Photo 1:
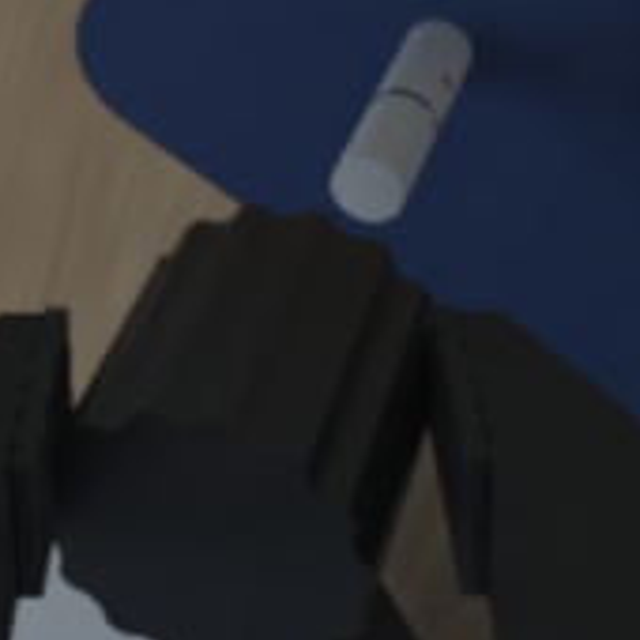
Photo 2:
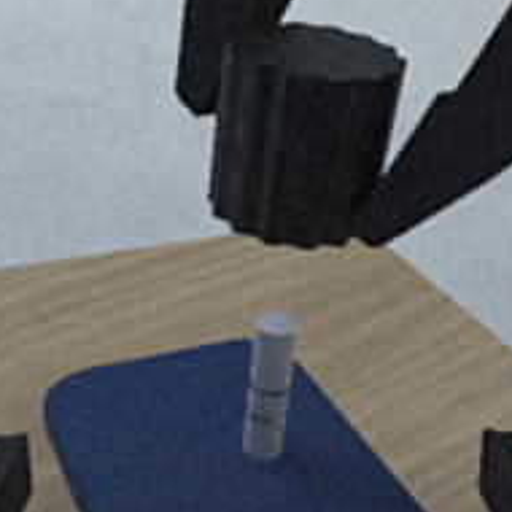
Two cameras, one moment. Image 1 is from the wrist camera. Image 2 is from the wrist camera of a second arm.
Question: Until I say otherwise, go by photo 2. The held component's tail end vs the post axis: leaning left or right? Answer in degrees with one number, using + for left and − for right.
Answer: -2.1
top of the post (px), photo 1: x=367, y=190
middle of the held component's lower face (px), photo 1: x=295, y=330
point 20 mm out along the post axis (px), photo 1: x=292, y=336
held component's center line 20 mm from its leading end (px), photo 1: x=213, y=519
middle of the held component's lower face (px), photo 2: x=290, y=208
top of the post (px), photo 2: x=276, y=323
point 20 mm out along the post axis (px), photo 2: x=290, y=204
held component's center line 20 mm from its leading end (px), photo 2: x=312, y=69
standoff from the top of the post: 19 mm
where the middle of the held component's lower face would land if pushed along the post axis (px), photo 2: x=276, y=323
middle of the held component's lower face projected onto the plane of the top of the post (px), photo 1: x=367, y=190

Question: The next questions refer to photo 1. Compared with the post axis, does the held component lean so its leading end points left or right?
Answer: left

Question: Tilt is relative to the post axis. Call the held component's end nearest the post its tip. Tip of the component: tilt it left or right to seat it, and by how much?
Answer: Right by 2.4°
